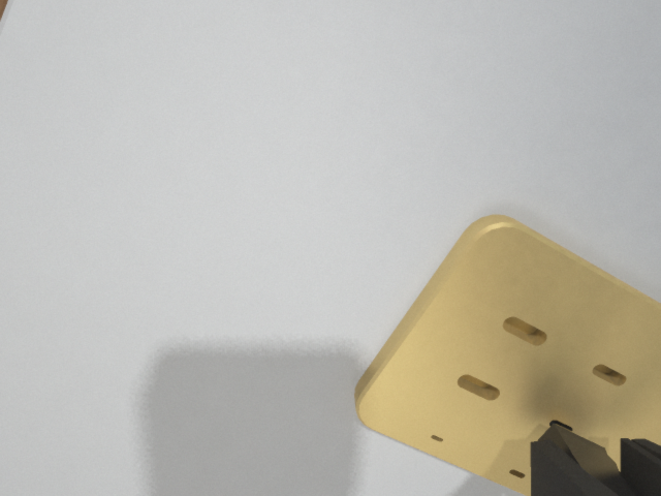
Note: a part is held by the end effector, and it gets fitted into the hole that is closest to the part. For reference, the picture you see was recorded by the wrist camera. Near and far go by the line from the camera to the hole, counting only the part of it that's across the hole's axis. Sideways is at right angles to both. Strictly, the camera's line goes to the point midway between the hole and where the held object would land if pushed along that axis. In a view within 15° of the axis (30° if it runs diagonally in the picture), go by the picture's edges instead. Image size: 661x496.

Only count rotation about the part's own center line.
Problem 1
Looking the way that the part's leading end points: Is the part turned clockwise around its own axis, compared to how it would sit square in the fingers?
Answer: Yes

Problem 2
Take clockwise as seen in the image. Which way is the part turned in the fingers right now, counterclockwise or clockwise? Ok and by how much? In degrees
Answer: Clockwise, 30°

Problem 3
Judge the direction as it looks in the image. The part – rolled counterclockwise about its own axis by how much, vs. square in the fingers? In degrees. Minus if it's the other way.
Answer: -30
